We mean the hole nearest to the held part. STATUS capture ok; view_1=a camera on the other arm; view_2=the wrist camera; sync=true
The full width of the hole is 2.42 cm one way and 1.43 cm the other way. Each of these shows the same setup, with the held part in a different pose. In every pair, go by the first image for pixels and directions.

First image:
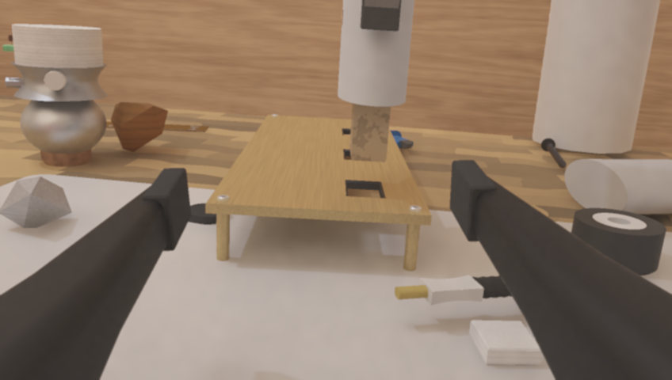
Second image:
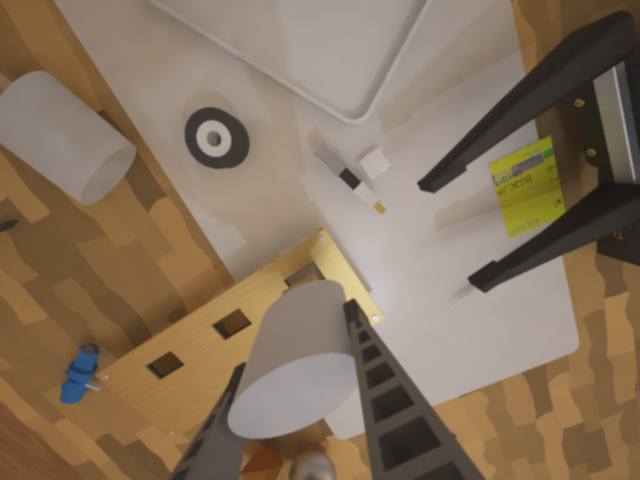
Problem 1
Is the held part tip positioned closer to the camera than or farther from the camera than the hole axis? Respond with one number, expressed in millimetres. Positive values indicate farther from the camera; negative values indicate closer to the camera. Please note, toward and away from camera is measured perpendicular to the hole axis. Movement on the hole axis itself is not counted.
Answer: 0
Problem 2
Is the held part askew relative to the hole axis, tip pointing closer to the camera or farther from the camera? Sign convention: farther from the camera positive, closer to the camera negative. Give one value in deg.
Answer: 0
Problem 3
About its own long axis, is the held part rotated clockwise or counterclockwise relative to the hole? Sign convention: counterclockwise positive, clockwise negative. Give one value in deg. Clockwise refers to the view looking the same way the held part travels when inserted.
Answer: 0
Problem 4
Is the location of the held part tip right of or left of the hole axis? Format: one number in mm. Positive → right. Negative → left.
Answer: 0
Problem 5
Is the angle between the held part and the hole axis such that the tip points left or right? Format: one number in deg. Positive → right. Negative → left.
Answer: 0
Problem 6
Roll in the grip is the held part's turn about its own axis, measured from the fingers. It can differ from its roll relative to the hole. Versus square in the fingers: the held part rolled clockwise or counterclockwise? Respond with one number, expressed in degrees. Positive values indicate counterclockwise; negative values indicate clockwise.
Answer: 0

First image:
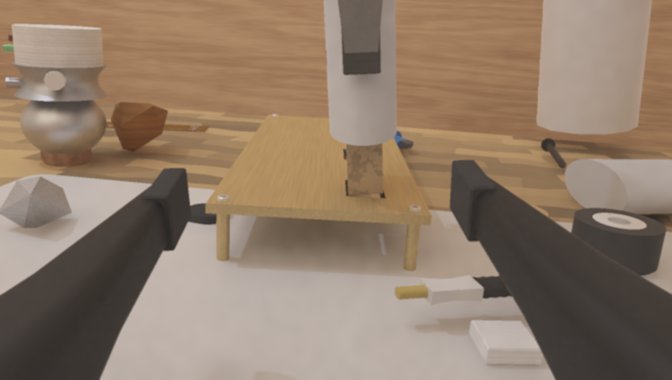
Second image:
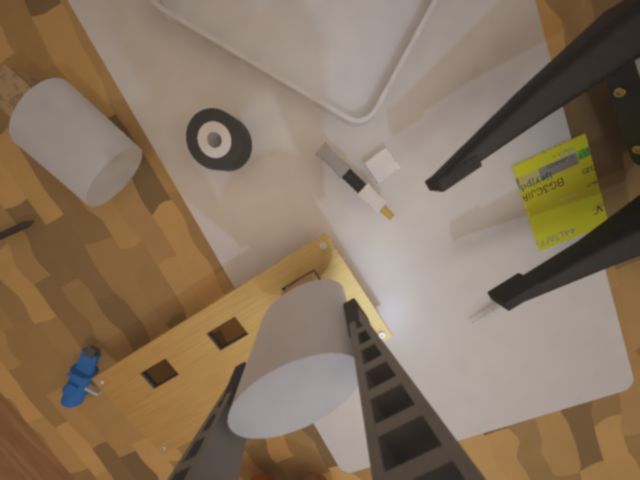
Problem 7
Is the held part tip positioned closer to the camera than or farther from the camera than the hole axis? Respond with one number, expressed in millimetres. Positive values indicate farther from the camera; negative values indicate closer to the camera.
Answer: 0
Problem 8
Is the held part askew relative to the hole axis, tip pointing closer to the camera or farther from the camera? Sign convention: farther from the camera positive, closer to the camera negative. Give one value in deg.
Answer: 3
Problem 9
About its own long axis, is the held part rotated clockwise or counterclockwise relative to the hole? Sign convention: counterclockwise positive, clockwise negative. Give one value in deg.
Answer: 0
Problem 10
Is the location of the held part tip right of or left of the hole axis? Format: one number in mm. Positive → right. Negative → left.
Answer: 0
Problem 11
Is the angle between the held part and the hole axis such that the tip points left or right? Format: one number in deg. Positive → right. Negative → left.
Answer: 6
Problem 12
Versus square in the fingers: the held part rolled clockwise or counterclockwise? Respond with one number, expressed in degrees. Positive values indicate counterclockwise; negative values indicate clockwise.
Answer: 0
